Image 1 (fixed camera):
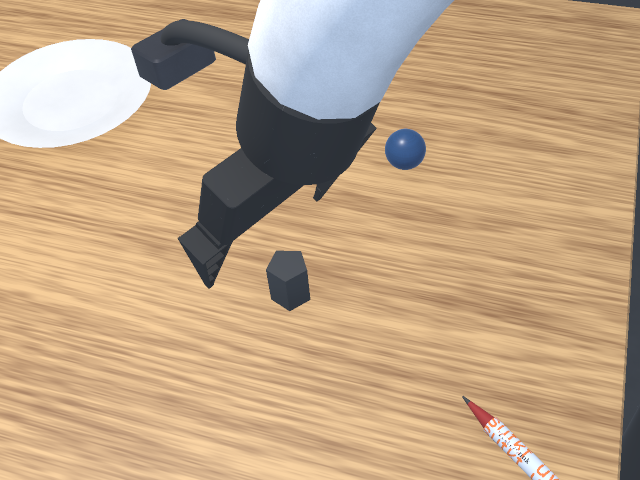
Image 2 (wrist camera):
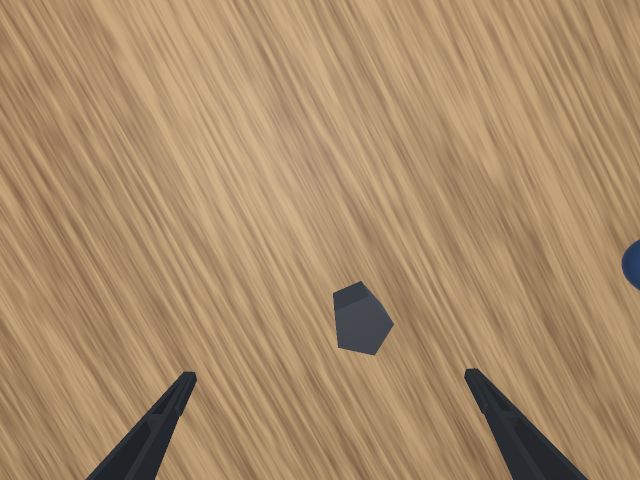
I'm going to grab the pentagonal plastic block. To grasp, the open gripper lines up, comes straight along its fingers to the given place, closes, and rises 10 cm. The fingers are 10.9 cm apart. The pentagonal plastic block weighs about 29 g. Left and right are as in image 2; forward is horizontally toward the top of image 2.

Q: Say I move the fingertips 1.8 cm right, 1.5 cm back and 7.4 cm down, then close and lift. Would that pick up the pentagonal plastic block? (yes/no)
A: no

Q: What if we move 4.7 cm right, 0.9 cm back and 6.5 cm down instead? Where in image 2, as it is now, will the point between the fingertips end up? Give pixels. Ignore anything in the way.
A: (405, 336)

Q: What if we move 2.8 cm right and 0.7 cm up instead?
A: (401, 384)

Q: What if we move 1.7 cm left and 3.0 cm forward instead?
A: (287, 302)
